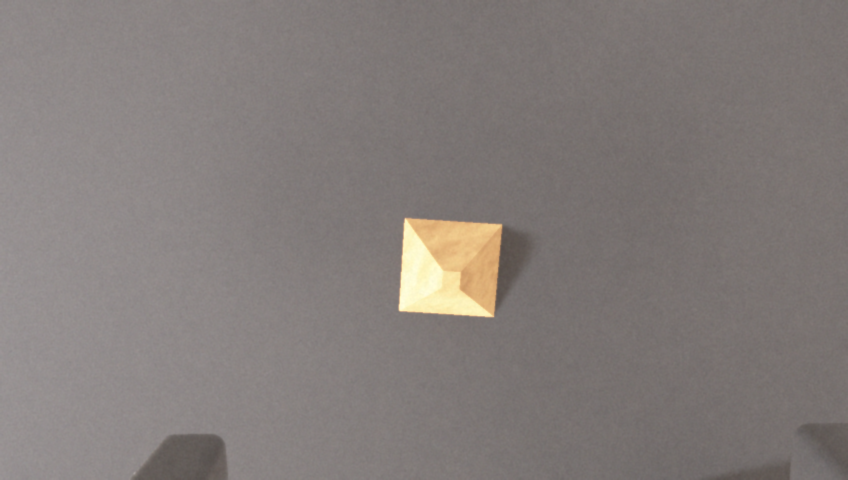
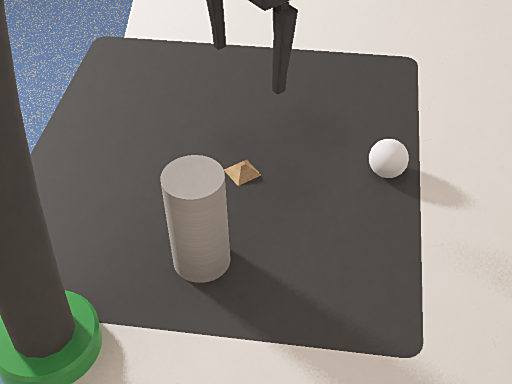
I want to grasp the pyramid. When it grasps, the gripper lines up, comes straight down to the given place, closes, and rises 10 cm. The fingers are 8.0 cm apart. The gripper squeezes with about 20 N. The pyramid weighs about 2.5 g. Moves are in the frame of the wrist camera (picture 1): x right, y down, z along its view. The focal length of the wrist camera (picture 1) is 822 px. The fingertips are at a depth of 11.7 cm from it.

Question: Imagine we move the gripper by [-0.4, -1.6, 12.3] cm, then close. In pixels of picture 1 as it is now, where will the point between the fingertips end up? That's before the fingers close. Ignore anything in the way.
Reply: [451, 291]

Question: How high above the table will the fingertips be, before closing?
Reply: 0.8 cm

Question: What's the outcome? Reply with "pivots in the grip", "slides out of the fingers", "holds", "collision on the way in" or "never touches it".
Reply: slides out of the fingers

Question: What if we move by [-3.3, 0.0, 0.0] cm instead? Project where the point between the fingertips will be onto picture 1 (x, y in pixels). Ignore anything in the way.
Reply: [275, 461]

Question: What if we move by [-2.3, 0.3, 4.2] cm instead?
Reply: [367, 417]

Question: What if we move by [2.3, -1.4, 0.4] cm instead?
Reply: [660, 360]

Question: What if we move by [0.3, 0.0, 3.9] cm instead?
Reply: [503, 405]

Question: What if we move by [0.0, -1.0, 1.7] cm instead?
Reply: [497, 371]
